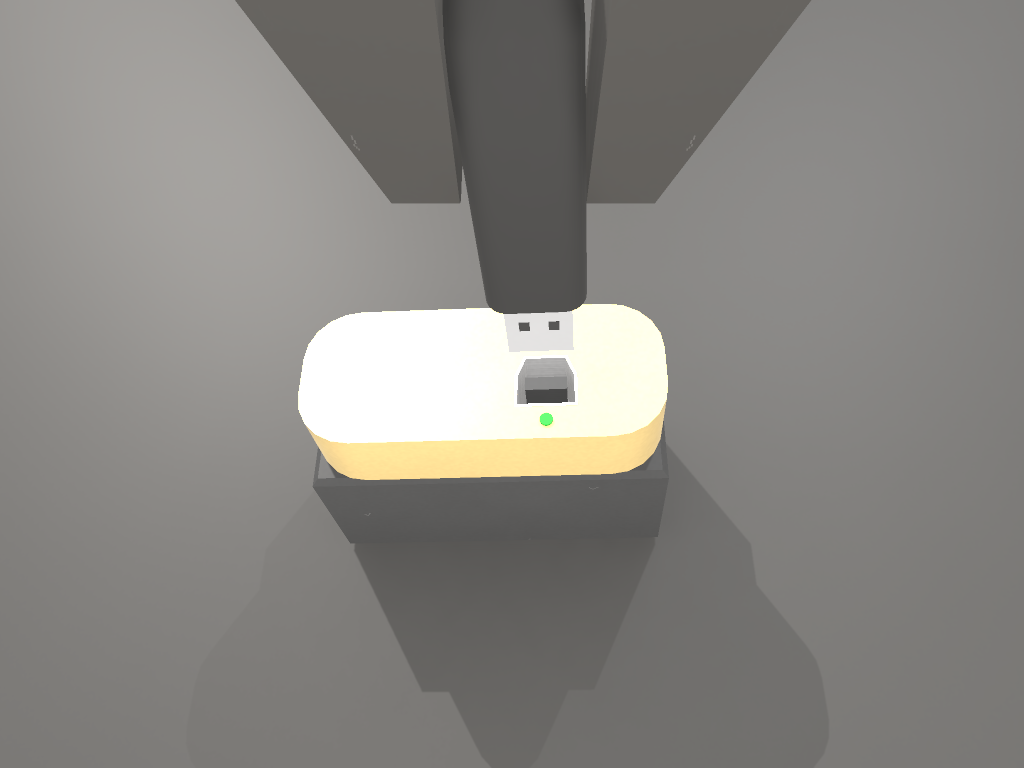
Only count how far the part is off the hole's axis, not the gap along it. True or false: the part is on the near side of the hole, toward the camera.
True
